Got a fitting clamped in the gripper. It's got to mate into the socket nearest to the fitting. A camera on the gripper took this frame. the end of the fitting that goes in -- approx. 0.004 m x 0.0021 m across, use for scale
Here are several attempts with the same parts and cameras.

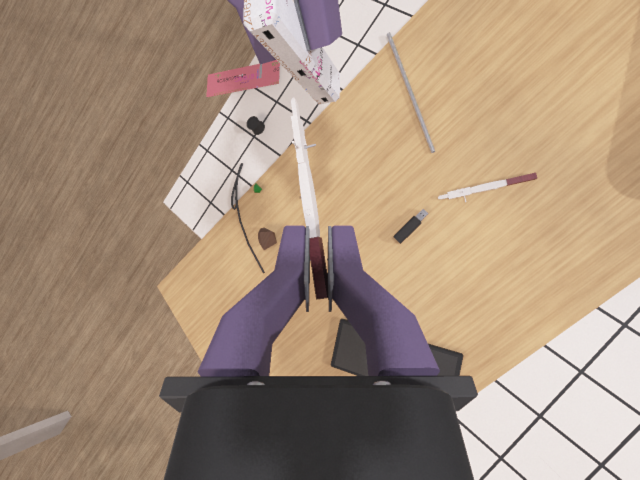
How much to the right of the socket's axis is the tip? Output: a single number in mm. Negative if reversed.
-3
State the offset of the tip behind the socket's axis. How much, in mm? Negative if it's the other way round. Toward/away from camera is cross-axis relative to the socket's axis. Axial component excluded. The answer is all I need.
2
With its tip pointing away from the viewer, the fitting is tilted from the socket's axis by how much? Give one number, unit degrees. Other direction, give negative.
6
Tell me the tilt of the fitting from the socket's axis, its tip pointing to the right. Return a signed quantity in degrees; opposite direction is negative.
-9
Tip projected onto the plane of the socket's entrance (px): [294, 74]

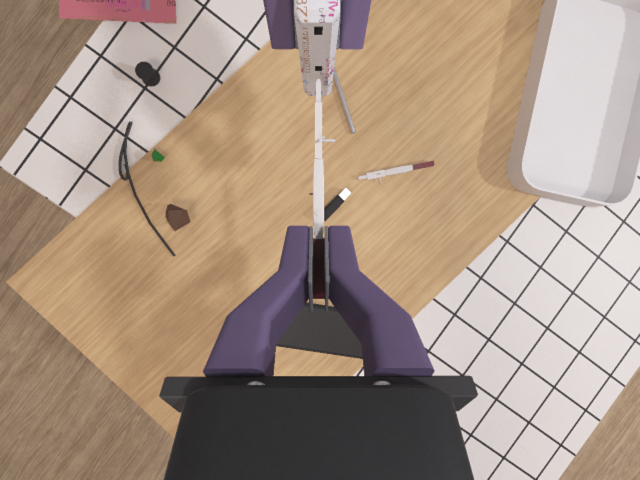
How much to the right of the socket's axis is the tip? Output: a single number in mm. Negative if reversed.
0
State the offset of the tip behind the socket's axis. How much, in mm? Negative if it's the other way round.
0
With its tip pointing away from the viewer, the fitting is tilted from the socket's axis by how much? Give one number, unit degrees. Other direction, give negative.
0
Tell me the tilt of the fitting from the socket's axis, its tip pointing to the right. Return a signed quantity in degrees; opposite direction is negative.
0
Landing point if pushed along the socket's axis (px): [318, 68]

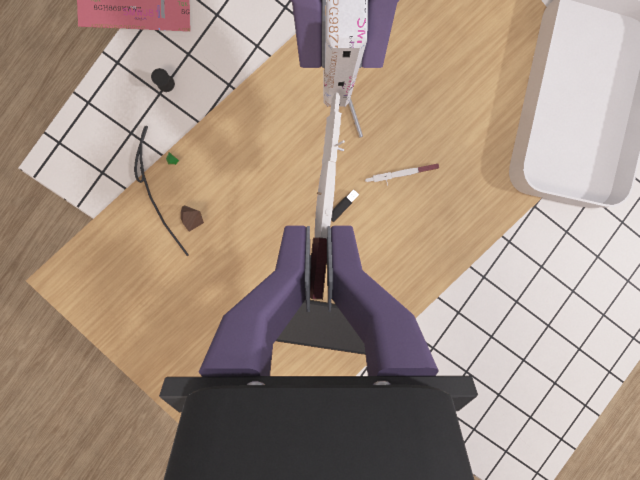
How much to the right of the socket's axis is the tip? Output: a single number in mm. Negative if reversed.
-2
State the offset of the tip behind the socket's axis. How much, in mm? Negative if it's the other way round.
0
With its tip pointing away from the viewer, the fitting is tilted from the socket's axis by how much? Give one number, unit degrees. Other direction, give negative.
10
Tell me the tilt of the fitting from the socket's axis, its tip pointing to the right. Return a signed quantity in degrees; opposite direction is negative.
5
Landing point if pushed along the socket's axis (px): [336, 83]
